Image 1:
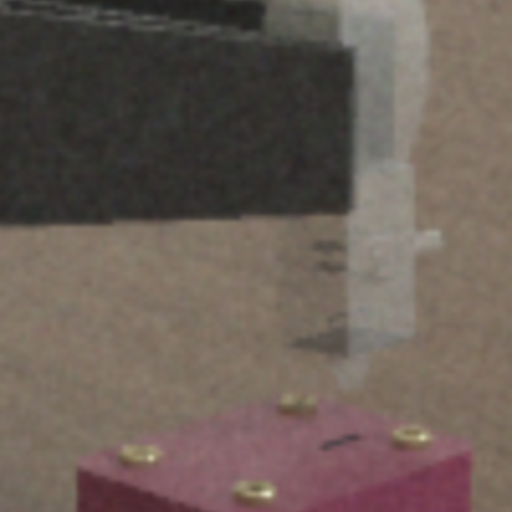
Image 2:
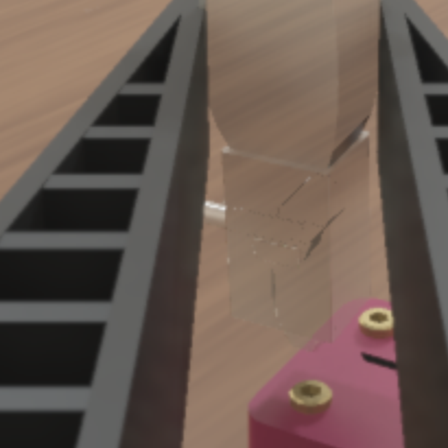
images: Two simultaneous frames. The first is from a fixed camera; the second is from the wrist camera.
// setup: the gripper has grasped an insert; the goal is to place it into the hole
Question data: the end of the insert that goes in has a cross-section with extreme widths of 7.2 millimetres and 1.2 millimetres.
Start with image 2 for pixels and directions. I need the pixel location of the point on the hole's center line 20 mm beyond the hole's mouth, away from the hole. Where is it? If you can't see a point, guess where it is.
[395, 193]

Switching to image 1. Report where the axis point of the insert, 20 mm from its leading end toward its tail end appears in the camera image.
[347, 204]

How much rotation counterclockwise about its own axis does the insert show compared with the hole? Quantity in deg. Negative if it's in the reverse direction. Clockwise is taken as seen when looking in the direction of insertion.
+2

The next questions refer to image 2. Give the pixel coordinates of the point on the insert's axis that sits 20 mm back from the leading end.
[297, 177]

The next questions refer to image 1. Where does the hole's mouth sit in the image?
[341, 441]

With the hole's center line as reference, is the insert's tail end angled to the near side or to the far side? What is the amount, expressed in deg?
2 deg to the far side

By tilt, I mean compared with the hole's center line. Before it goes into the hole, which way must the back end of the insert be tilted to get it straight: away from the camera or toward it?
The back end must be tilted 2° toward the camera.

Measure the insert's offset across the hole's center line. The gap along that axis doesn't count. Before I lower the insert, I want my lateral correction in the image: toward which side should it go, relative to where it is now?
The left.

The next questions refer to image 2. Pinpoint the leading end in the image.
[303, 348]

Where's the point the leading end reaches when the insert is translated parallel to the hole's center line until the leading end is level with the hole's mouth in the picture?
[302, 371]

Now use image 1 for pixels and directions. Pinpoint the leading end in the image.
[349, 388]

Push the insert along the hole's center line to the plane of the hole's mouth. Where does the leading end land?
[348, 414]

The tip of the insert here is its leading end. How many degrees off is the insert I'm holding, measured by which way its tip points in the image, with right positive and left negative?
2°

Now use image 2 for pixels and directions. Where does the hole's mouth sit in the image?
[390, 364]

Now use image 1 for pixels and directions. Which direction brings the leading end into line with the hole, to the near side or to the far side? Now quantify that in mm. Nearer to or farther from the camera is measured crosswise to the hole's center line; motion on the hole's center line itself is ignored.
9.3 mm to the near side

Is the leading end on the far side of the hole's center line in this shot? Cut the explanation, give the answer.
Yes
